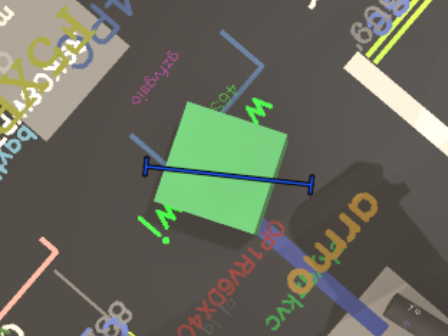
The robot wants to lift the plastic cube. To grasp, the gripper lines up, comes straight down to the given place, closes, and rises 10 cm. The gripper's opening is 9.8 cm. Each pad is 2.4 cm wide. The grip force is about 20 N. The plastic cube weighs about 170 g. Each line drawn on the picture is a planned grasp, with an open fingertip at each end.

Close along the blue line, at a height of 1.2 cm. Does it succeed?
Yes
